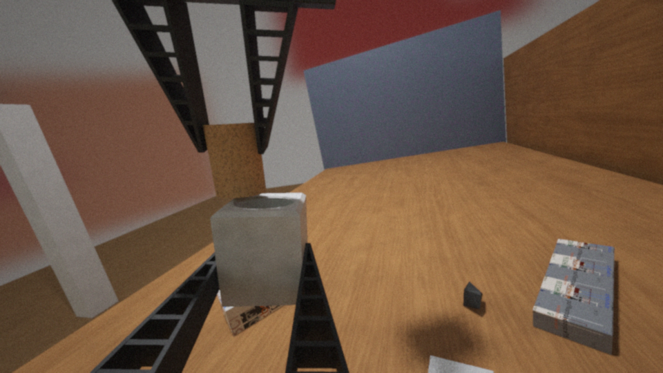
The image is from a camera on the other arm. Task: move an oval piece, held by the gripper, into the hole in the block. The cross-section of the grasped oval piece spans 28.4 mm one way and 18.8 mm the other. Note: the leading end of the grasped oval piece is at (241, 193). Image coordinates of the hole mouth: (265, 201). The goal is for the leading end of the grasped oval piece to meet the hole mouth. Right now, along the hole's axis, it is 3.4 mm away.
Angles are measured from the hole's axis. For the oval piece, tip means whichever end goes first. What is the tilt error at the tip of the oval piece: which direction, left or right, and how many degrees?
Right, 3°
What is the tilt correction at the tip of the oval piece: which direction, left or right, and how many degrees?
Left, 3°
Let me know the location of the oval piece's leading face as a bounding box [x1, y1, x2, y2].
[216, 188, 266, 198]
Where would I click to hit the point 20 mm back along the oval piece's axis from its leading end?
(236, 158)
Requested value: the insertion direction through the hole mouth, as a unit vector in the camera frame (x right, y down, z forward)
[0.01, 0.97, 0.23]
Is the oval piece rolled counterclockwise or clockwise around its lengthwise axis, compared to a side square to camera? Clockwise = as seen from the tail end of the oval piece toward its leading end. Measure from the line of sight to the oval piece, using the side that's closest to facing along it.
Clockwise
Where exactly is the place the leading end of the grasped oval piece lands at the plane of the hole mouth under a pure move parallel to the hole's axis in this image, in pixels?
(242, 198)
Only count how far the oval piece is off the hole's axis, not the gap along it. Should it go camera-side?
Yes.
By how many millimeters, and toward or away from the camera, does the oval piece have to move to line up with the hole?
11.4 mm toward the camera.
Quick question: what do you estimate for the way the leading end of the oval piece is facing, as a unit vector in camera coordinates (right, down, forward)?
[0.05, 0.96, 0.27]
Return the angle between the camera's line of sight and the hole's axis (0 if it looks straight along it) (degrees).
74
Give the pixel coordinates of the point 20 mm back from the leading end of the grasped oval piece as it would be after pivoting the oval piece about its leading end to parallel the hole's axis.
(238, 158)
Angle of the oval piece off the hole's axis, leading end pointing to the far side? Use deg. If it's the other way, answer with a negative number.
1
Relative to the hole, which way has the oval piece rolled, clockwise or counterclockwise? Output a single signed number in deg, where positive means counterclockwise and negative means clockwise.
1
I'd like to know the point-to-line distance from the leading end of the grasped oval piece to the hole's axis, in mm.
16.7
